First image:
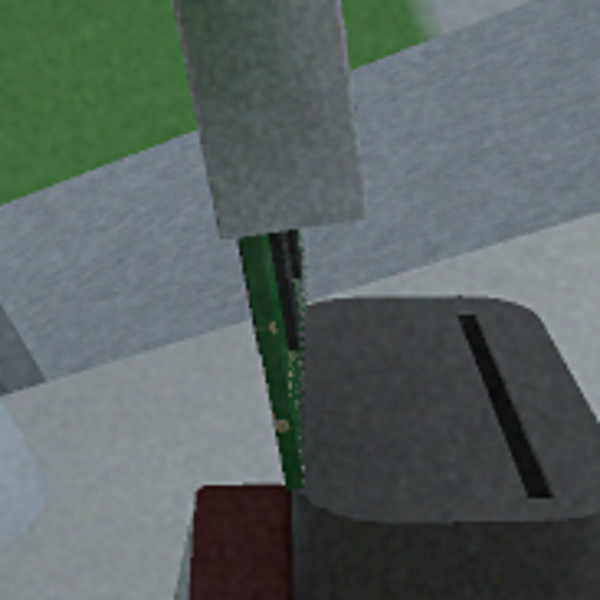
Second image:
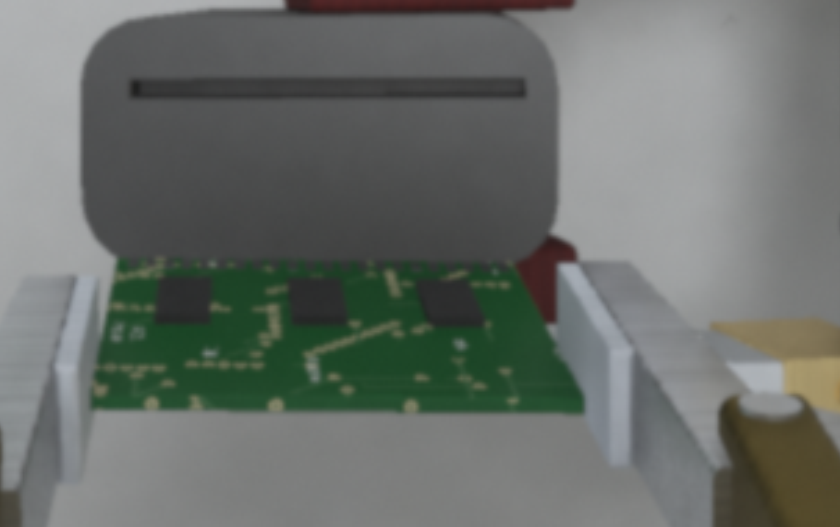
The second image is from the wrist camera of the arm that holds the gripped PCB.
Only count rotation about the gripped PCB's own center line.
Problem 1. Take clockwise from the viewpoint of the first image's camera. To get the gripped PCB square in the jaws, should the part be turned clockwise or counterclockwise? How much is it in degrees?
Counterclockwise, 2°
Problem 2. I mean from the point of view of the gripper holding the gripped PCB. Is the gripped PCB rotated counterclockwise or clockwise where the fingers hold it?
Clockwise
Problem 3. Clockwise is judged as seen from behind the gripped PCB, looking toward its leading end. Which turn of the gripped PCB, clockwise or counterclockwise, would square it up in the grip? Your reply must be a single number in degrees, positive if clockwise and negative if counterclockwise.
-2
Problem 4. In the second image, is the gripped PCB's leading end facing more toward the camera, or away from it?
Away
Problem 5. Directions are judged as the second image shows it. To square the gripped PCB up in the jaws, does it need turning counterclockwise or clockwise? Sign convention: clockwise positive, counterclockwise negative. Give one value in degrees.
-2
